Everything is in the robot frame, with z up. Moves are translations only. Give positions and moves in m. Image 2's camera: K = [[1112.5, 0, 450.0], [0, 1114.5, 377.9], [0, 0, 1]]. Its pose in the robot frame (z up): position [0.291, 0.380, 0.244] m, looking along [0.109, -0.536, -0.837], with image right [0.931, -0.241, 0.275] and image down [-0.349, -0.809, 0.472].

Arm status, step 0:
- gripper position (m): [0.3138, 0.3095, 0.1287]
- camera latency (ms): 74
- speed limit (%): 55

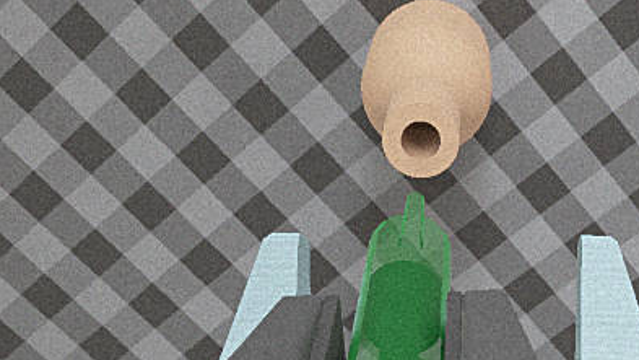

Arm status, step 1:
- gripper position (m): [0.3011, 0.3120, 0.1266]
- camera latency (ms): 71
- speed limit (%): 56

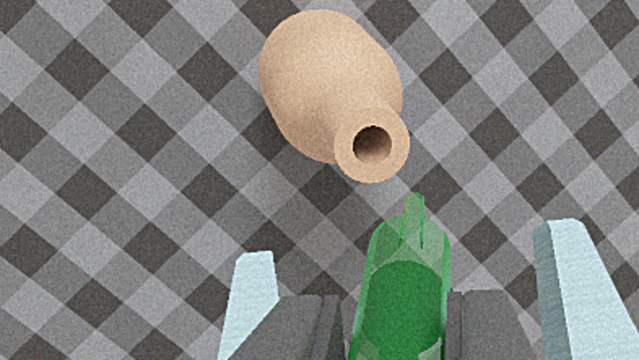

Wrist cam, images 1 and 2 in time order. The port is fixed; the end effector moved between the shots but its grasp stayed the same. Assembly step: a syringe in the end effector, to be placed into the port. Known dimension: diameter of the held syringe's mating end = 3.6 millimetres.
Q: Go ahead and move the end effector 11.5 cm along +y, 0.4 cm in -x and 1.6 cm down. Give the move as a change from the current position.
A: [-0.0040, 0.1150, -0.0160]
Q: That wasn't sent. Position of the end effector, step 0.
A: [0.3138, 0.3095, 0.1287]
